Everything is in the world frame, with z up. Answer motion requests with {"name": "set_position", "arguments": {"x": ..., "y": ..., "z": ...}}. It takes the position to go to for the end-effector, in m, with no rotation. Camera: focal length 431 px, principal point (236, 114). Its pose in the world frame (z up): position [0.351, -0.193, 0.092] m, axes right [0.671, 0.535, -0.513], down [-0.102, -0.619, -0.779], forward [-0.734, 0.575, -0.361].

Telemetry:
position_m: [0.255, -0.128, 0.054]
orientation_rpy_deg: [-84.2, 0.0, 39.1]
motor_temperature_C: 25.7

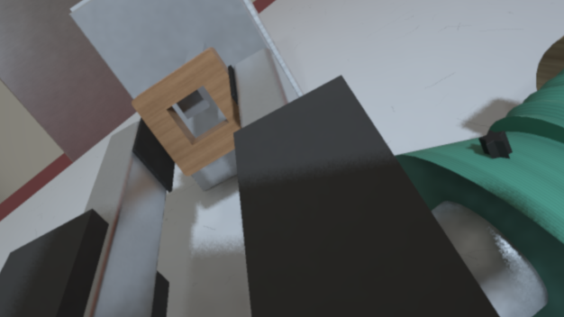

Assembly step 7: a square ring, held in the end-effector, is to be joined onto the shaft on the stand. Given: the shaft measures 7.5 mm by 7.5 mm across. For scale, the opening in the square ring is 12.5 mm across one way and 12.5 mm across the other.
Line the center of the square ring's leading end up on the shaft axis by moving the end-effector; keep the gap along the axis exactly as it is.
{"name": "set_position", "arguments": {"x": 0.254, "y": -0.129, "z": 0.056}}
